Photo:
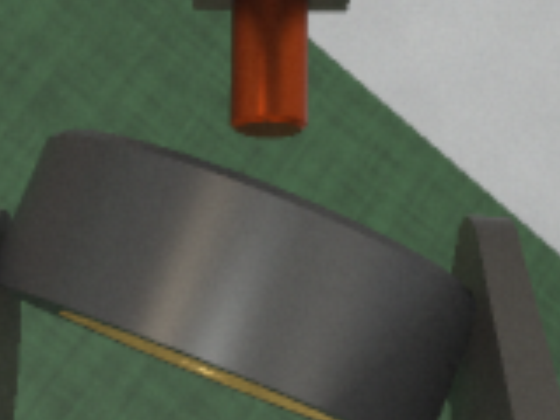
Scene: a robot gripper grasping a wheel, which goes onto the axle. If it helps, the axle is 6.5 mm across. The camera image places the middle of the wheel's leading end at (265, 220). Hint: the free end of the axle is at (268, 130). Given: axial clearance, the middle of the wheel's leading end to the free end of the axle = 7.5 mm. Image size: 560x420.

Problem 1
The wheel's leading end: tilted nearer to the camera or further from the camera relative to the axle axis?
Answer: Nearer
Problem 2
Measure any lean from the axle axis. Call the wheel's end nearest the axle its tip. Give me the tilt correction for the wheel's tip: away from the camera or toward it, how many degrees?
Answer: Away from the camera, 2°
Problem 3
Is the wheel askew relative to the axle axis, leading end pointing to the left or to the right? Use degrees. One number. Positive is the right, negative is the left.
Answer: +21
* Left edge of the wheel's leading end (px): (53, 137)
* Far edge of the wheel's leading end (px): (267, 252)
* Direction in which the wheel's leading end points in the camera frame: [0.37, -0.92, 0.12]
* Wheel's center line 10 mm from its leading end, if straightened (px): (263, 342)
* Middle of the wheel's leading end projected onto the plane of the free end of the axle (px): (266, 132)
